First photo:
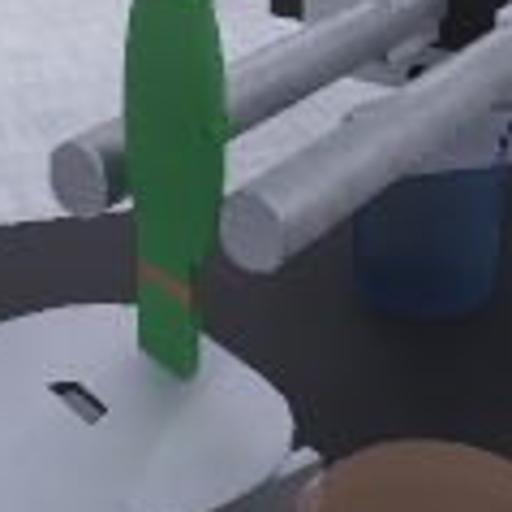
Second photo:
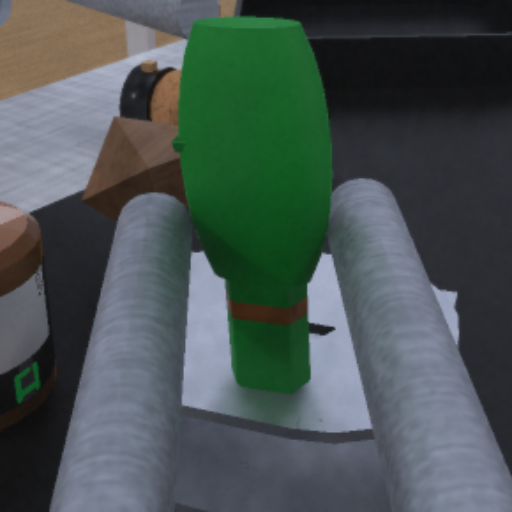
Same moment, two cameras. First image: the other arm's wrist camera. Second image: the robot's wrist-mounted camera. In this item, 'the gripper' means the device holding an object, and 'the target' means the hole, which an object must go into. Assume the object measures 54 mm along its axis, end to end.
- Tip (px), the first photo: (171, 361)
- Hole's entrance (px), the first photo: (80, 399)
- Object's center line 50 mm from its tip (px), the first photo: (173, 13)
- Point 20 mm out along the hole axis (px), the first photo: (71, 262)
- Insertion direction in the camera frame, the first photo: [0.01, 0.95, 0.31]
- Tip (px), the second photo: (268, 382)
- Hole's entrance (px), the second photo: (296, 327)
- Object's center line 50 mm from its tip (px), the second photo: (248, 51)
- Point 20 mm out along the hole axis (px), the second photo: (295, 214)
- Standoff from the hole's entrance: 0.3 mm
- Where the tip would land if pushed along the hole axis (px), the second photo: (268, 384)
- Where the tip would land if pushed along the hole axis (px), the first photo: (172, 363)
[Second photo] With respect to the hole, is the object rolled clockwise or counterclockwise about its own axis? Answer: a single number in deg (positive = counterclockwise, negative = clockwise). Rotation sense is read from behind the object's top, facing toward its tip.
3
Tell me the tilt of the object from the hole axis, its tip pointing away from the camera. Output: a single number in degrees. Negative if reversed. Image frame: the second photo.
1
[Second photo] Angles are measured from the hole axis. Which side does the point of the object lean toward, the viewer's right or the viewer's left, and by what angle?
The viewer's right, 2°
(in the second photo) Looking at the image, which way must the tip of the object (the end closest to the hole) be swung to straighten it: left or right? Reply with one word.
left
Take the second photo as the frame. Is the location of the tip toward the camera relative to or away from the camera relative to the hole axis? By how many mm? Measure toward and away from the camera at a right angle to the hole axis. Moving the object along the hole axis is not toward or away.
Toward, 14.0 mm
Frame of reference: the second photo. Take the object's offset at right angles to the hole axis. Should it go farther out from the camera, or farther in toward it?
Farther out from the camera, 14.0 mm.
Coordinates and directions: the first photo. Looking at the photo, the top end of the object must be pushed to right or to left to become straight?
left
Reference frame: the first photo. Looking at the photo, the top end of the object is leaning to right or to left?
right
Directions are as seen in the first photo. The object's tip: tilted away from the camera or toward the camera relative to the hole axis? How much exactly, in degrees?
0 degrees
